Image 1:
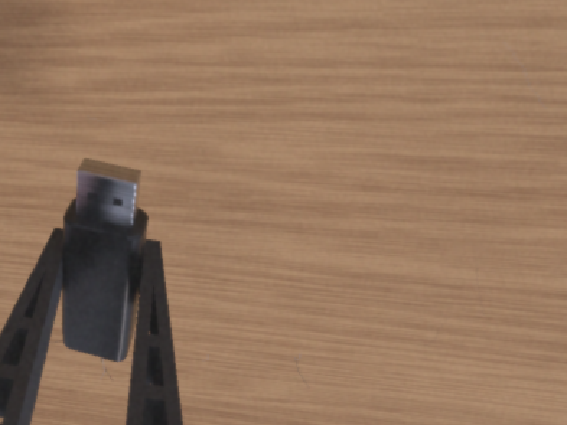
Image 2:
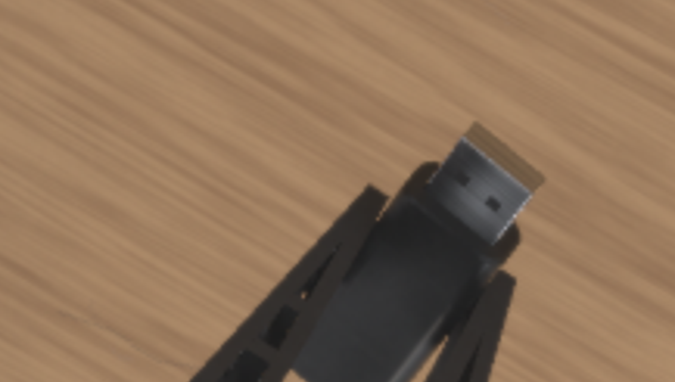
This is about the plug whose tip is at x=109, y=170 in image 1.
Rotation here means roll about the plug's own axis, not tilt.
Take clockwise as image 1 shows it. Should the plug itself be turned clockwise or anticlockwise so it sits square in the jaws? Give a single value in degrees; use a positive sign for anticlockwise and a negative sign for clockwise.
9

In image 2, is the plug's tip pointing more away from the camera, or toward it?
Toward

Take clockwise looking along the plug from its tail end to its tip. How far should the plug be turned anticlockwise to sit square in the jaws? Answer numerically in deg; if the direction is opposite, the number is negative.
-9
